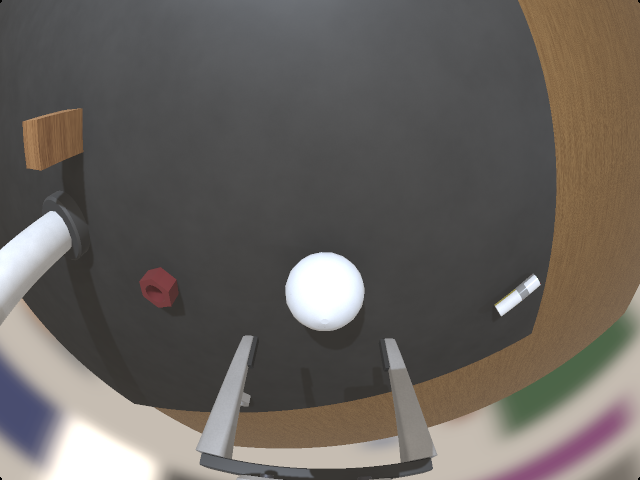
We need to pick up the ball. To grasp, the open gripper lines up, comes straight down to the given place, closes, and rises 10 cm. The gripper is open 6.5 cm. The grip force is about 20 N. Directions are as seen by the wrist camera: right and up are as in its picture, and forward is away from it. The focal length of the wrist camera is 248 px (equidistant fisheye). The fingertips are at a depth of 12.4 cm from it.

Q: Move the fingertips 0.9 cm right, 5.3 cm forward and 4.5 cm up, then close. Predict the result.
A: The fingers miss it, and close on air.

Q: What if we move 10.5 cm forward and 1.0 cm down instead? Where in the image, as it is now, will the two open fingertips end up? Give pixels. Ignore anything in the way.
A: (285, 306) and (353, 308)

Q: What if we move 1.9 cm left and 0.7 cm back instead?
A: (220, 340) and (344, 347)

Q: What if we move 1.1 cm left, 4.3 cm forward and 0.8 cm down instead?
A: (258, 324) and (349, 327)

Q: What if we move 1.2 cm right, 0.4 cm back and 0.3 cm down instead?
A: (280, 346) and (402, 346)
